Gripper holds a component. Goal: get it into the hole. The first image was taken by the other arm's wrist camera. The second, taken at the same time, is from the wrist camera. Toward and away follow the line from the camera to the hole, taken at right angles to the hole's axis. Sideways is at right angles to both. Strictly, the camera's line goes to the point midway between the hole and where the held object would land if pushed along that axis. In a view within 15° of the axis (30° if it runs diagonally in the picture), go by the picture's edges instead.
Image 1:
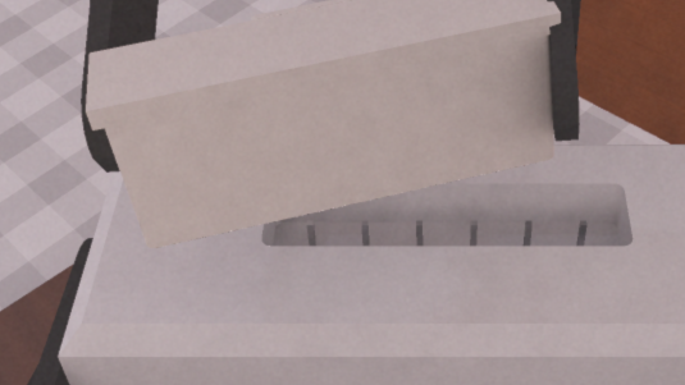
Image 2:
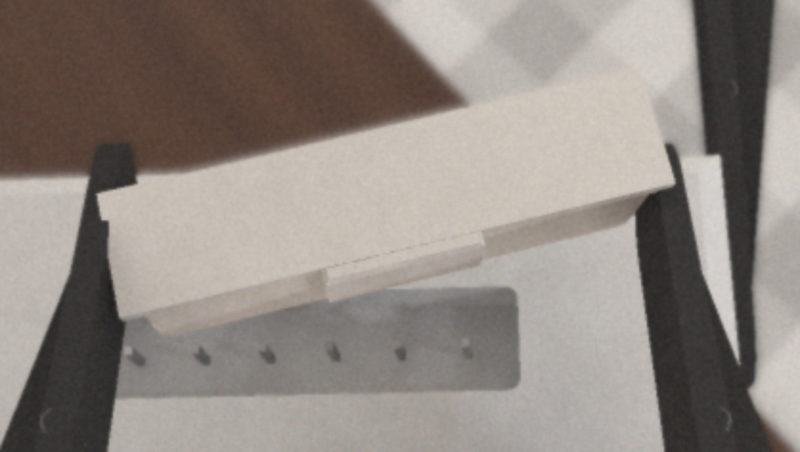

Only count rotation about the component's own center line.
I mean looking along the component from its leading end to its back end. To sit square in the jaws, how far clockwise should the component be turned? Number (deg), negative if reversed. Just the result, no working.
-14
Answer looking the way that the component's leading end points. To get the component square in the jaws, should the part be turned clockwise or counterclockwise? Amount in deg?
Clockwise, 14°
